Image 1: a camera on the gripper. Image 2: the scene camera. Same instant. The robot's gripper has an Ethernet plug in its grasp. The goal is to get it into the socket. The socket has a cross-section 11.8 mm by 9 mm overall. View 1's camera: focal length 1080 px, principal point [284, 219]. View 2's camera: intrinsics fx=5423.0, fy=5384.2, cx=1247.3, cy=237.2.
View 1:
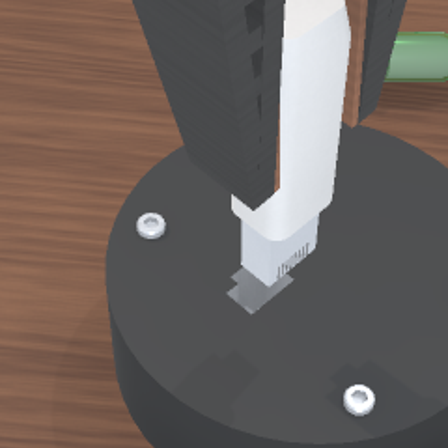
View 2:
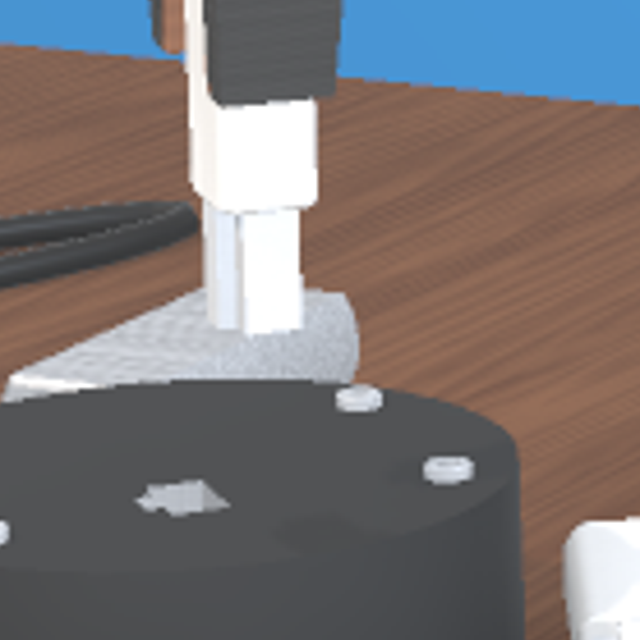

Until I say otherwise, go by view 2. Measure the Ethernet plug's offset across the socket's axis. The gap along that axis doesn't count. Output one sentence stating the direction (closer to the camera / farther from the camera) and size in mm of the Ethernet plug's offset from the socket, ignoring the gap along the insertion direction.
The Ethernet plug is 2.9 mm closer to the camera.
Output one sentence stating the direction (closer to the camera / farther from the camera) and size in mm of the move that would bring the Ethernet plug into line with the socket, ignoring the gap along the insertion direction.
Move it 2.9 mm farther from the camera.
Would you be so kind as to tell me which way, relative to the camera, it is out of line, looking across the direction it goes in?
Toward the camera
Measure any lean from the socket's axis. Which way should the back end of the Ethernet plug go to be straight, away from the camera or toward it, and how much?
Away from the camera, 2 degrees.
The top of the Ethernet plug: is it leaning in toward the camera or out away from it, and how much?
In toward the camera, 2 degrees
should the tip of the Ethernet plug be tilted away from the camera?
no
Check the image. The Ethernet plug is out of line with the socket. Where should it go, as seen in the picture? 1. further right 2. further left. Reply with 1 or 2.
2
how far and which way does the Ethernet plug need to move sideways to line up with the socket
9.3 mm left
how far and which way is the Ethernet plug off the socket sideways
9.3 mm right
